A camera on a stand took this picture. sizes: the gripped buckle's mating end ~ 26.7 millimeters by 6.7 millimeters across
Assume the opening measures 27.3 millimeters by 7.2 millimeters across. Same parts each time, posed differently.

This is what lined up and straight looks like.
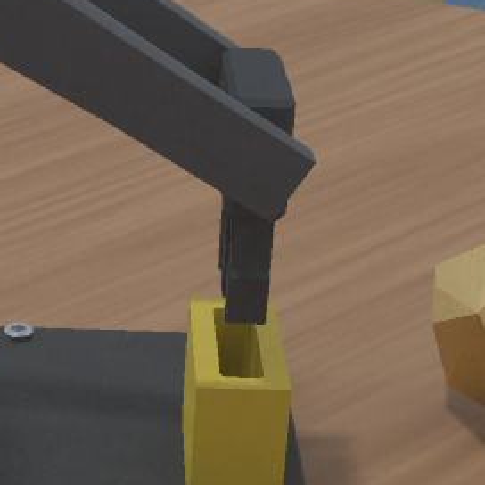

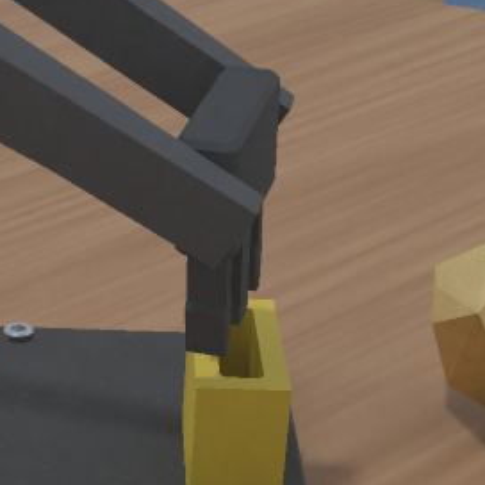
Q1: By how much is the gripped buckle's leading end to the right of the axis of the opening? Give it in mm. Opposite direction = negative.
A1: -2.6
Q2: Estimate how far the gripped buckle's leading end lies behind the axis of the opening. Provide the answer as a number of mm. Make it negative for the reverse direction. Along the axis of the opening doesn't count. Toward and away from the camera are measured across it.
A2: -6.1
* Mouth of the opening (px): (237, 341)
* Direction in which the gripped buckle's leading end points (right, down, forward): [0.01, 0.84, 0.55]

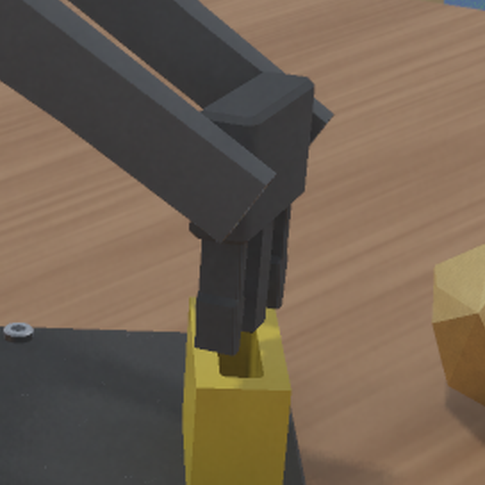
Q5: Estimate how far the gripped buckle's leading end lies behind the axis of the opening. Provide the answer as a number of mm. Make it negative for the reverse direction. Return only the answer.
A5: -12.4
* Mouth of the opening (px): (237, 341)
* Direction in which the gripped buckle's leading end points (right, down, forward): [-0.04, 0.91, 0.41]

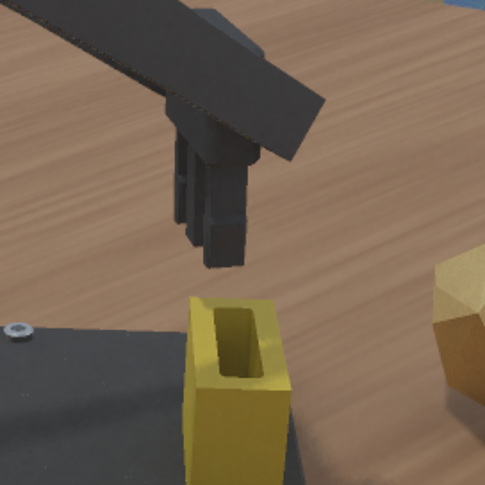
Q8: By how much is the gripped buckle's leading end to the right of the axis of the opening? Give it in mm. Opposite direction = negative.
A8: -6.3
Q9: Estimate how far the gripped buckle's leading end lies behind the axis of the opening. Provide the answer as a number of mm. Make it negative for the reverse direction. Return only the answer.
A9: 15.1
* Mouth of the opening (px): (237, 341)
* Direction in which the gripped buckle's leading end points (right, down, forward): [0.00, 0.90, 0.45]

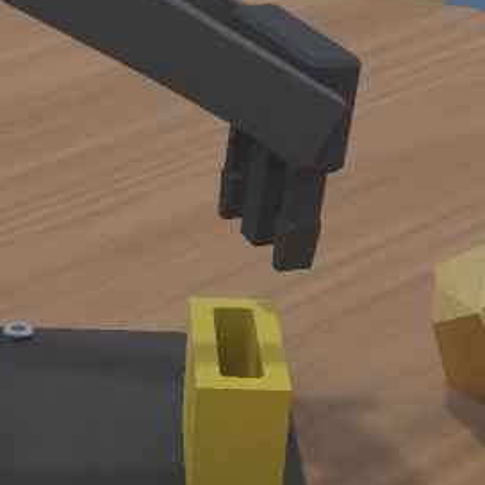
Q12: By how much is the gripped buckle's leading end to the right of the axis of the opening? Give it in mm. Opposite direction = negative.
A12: 3.1
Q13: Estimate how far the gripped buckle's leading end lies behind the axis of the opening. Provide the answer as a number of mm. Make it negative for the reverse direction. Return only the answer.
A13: 15.7
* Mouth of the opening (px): (237, 341)
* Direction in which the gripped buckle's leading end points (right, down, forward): [-0.09, 0.86, 0.50]

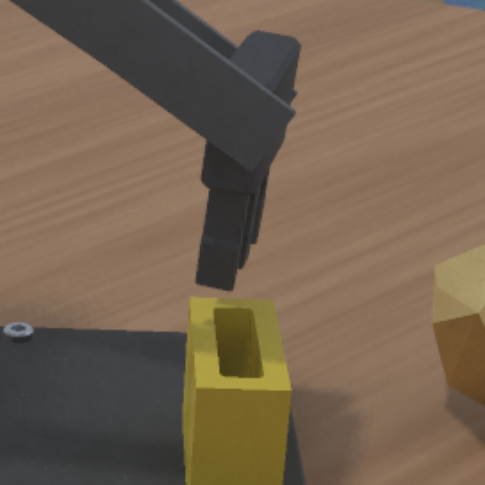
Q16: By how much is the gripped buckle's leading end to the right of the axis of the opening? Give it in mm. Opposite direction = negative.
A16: -2.8
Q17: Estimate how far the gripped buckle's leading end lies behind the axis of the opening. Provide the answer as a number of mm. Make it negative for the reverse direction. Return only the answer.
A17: 16.5
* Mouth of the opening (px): (237, 341)
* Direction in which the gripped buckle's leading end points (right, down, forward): [-0.11, 0.87, 0.49]

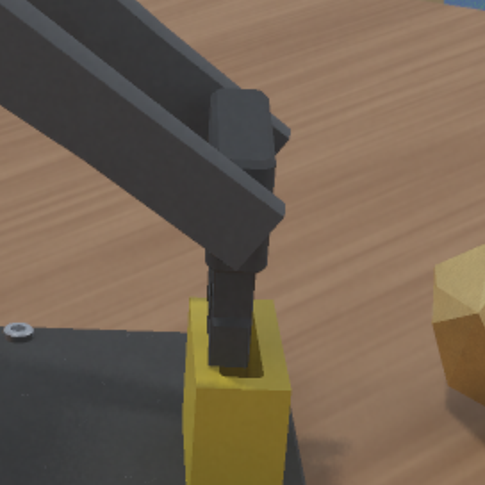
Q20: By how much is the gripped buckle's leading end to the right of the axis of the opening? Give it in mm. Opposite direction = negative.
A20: -2.0
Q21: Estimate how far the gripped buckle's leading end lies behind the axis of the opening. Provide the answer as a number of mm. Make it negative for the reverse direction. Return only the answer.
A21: 0.6
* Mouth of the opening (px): (237, 341)
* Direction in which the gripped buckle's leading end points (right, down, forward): [-0.03, 0.85, 0.53]

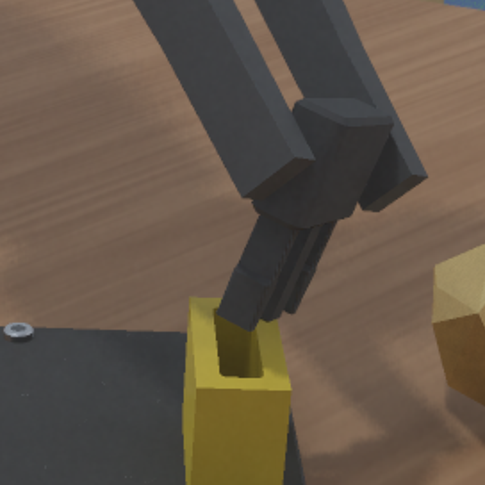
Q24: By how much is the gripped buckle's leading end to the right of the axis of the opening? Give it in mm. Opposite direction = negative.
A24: 3.0
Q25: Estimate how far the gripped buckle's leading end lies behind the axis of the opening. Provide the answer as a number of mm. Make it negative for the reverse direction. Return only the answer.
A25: 2.3
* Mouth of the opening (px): (237, 341)
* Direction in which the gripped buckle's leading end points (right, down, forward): [-0.36, 0.87, 0.33]
